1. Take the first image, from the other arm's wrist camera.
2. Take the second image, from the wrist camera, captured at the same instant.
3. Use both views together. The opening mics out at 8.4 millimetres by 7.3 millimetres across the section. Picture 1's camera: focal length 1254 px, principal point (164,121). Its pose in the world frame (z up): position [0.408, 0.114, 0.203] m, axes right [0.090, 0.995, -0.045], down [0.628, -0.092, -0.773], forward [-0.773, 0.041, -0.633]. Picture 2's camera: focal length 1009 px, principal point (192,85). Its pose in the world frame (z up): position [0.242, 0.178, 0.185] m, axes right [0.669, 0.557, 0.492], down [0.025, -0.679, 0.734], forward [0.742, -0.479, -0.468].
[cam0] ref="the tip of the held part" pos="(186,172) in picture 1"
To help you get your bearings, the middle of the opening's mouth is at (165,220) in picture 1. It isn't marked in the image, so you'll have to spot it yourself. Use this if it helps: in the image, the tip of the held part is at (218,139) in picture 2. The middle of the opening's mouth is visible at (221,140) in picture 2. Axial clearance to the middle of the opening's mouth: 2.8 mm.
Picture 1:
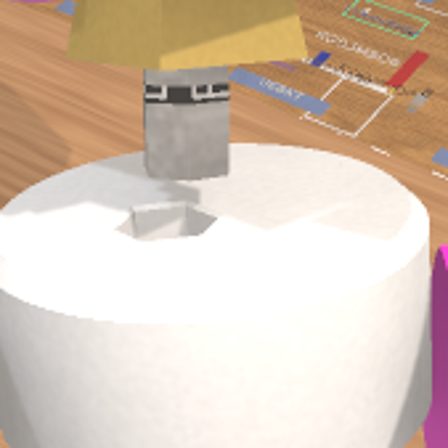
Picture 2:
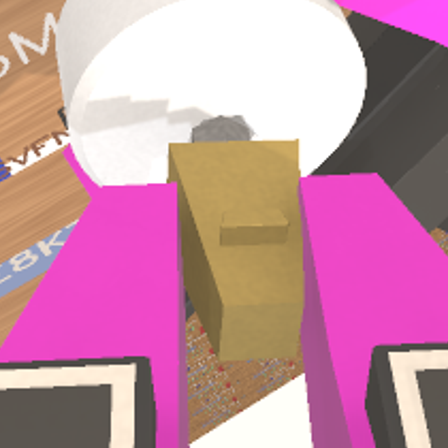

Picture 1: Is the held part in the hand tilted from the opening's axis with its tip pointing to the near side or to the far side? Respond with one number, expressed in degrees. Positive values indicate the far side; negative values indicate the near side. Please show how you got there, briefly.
If it were straight, the held part would be seen about 71° from end-on
It's seen about 80° from end-on
Its tail end leans 80 - 71 = 9° to the far side, so its tip points to the near side
Answer: -9

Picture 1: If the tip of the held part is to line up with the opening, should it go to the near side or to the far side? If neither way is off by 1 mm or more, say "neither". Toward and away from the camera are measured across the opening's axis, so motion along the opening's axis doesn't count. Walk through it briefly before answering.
Picture 1: tip at (186,172), opening at (165,220)
Picture 2: tip at (218,139), opening at (221,140)
Let g be the gap along the axis, d the offset away from picture 1's camera, and s the offset to the right in picture 1
s ≈ 2.0 mm
In picture 1 it looks 3.7 mm out along the axis: 0.93 g + 0.36 d = 3.7
In picture 2 it looks -0.2 mm out along the axis: 0.74 g - 0.52 d - 0.43 s = -0.2
Solving: g = 2.9 mm, d = 2.8 mm
Answer: near side

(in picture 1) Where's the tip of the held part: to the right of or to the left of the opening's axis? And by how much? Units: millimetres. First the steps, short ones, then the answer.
Tip at (186,172), opening at (165,220)
Gap along the axis ≈ 2.8 mm
Pushed straight in, it lands at (188,205)
Its miss has a component of 24.5 px right
Scale that way ≈ 12.39 px/mm
Offset = 24.5 / 12.39 = 2.0 mm
Answer: right, 2.0 mm

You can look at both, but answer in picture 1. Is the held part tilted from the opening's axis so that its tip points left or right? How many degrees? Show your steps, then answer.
Tip at (186,172)
10 mm back along its center line: (184,49)
If it were straight, that would be at (177,53)
The difference has a component of 7.4 px right
At about 12.59 px/mm, that's 7.4 / 12.59 = 0.6 mm
Its tail end leans asin(0.6 / 10) = 3° that way, so its tip points left
Answer: left, 3°
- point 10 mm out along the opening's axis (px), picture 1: (155,99)
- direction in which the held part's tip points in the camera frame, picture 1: [0.02, 0.99, 0.14]
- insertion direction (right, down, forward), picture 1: [0.08, 0.96, 0.29]
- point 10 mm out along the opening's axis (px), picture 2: (240,202)
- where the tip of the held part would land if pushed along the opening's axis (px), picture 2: (213,122)

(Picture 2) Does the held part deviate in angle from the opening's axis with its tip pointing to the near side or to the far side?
far side
